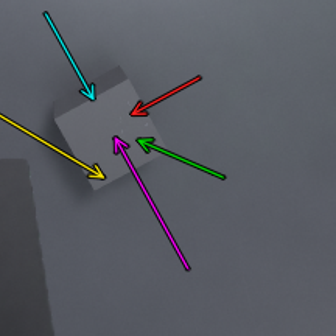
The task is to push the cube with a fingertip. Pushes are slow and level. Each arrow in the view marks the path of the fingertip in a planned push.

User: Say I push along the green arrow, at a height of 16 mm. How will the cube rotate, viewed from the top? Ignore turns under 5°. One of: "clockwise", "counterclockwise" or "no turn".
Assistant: counterclockwise
